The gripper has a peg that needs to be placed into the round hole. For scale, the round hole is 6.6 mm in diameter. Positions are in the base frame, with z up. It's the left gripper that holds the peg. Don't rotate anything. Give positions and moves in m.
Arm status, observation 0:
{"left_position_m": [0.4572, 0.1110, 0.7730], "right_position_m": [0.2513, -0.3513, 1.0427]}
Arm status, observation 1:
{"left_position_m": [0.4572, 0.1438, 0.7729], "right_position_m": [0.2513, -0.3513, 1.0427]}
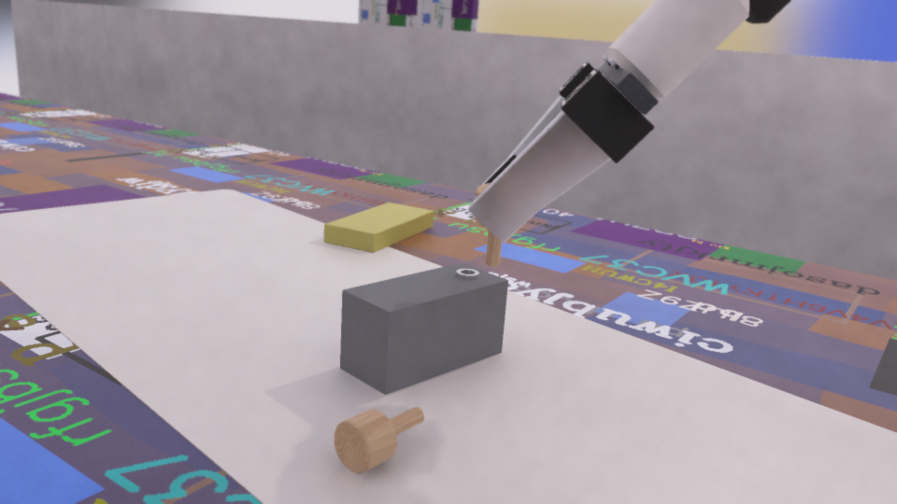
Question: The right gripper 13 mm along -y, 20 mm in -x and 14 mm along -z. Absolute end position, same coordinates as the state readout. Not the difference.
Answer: [0.2313, -0.3643, 1.0287]
